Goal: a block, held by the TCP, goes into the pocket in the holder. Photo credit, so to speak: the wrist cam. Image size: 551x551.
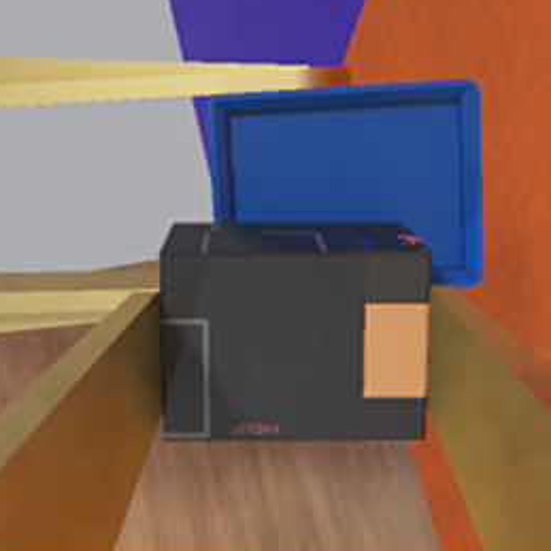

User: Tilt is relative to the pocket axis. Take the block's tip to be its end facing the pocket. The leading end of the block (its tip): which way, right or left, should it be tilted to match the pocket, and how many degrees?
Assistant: Right, 2°
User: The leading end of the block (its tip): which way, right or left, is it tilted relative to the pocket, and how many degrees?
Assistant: Left, 2°
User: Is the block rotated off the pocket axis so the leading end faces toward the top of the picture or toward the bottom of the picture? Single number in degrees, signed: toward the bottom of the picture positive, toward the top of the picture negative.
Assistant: -1
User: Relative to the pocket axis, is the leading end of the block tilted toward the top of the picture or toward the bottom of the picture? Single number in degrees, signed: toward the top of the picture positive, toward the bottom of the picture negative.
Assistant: +1
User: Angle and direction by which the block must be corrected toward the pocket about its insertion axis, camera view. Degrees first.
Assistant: 3° counterclockwise
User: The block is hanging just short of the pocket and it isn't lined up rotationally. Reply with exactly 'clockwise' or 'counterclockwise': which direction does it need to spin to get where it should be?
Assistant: counterclockwise
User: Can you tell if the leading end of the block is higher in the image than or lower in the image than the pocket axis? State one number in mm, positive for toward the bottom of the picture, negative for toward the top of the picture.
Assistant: +21.6
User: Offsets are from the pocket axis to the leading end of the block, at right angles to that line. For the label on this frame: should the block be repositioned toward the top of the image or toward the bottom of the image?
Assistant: Top
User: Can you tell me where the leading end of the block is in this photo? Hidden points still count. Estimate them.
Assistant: (287, 303)
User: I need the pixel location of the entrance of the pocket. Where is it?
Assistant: (346, 191)
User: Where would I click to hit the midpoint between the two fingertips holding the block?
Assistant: (292, 338)
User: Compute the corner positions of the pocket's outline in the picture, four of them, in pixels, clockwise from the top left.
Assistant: (223, 111), (462, 96), (466, 271), (234, 283)
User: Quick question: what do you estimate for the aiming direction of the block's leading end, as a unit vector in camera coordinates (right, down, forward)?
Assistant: [0.01, -0.19, 0.98]
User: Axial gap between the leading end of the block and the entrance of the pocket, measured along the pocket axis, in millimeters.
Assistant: Unclear when looking along the axis: probably 0 to 4 mm. A look from the side would settle it.
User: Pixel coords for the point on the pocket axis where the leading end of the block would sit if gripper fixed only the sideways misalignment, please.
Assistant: (346, 192)
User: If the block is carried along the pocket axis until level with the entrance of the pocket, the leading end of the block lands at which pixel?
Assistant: (287, 302)
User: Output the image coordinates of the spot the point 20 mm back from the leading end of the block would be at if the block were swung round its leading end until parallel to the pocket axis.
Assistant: (288, 326)
